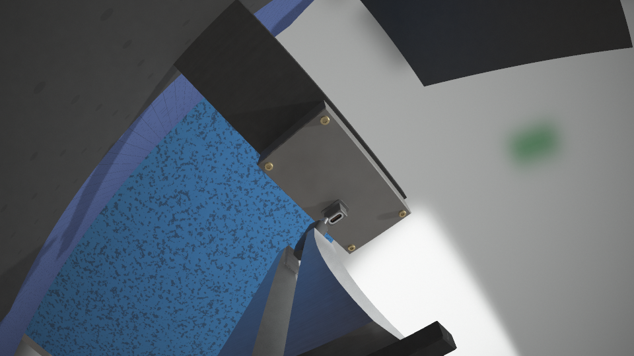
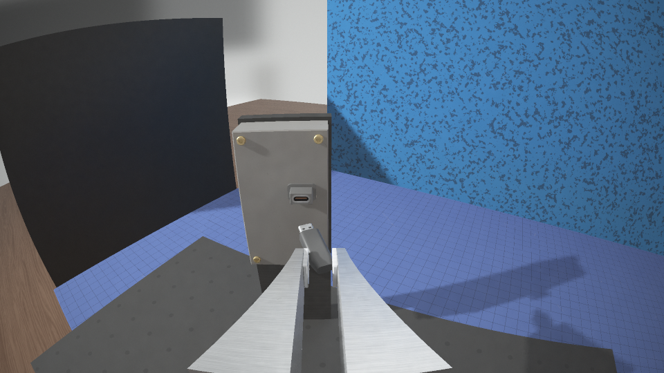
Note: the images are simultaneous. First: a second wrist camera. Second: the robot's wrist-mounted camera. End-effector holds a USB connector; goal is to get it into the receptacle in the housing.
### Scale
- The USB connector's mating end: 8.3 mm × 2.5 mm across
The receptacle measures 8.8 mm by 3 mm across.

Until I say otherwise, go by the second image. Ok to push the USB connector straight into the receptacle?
Not yet. Tilt the USB connector's tail end 22° left and 10° toward the camera, pivoting on its leading end. Move the USB connector 4.0 mm left and 10.7 mm toward the camera. Then push it straight in.
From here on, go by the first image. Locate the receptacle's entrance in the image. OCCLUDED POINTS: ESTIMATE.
(336, 218)
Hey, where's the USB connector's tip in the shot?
(323, 220)
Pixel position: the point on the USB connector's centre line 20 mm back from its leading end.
(310, 240)
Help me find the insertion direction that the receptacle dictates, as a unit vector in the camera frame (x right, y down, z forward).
[-0.03, -0.44, 0.90]
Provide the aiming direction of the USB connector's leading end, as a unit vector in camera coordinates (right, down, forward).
[0.37, -0.46, 0.81]
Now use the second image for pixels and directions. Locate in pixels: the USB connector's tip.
(304, 225)
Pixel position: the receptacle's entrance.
(301, 198)
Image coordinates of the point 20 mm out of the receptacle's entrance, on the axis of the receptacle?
(298, 216)
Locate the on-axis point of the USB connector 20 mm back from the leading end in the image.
(316, 251)
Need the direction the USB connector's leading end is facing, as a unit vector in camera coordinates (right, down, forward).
[-0.37, -0.58, 0.73]
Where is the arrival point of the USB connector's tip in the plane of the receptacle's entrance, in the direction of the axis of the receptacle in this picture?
(305, 215)
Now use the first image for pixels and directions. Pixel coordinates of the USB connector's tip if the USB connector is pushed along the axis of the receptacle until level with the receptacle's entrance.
(322, 209)
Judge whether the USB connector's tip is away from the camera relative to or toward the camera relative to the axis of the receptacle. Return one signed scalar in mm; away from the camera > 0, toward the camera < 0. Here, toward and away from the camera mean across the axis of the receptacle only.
-8.0
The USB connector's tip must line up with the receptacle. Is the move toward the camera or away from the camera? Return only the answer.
Away
